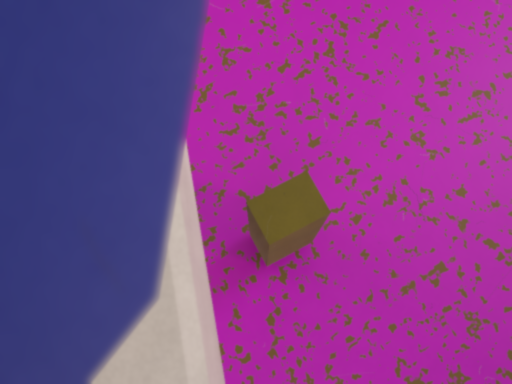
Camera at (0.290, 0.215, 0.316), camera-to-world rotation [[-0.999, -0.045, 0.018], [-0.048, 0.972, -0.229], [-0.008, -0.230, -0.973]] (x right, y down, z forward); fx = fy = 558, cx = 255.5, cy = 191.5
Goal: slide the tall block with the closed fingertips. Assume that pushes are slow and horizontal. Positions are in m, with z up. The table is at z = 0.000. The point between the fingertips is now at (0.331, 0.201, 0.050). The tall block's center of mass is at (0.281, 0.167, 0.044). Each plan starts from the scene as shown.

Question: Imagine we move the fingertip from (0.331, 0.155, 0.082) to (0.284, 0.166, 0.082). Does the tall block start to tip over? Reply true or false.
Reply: true

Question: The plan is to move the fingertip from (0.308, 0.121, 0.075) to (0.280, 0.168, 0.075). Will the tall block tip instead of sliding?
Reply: Yes
